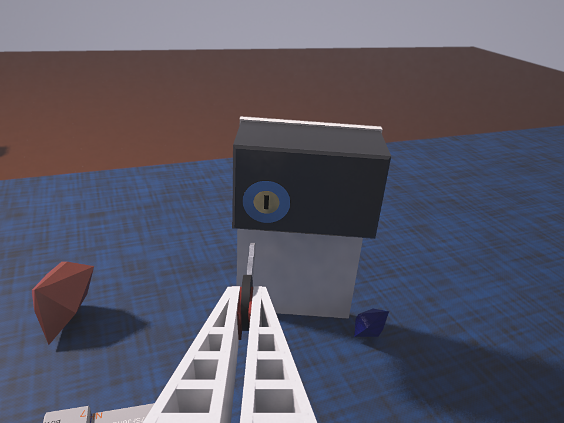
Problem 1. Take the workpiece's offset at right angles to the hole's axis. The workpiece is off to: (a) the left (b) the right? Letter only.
a
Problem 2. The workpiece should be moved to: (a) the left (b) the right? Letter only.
b
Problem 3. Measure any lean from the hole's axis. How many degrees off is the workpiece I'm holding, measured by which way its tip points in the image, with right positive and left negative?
-1.9°
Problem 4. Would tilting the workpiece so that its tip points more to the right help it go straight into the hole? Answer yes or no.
yes
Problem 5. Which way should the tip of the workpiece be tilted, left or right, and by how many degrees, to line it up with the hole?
Right, 1.9 degrees
